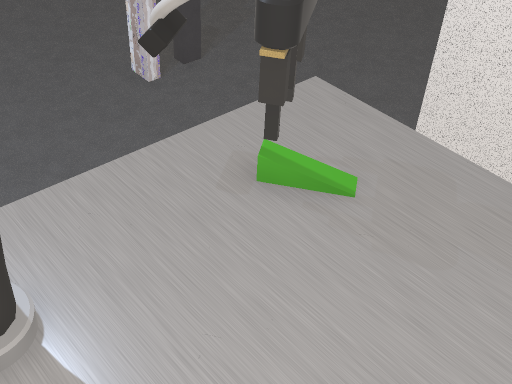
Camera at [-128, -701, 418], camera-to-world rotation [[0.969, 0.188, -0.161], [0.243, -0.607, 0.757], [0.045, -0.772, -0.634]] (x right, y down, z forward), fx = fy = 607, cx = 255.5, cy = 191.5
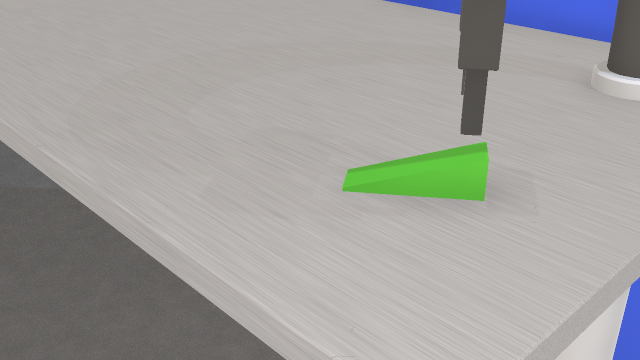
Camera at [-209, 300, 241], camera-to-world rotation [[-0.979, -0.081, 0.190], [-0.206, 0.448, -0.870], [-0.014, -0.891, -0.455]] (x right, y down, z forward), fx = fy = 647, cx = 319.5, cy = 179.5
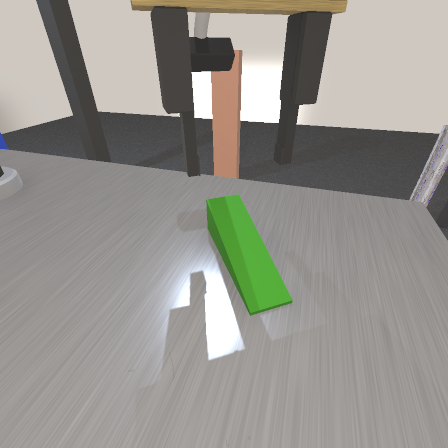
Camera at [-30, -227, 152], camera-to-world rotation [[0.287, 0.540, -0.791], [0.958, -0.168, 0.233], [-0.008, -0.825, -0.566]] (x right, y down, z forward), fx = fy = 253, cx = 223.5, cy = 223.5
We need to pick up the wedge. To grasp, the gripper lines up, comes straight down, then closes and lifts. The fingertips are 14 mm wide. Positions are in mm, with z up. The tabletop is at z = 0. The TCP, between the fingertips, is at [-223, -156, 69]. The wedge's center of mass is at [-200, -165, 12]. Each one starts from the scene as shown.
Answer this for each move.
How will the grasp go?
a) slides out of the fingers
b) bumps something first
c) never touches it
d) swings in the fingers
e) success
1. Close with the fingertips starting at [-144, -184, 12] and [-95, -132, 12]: c
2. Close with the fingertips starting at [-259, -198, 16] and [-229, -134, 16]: a
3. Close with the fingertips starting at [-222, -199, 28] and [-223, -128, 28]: e
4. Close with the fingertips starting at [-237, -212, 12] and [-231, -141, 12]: e
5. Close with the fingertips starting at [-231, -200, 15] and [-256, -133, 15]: a
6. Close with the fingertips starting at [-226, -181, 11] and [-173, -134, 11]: b
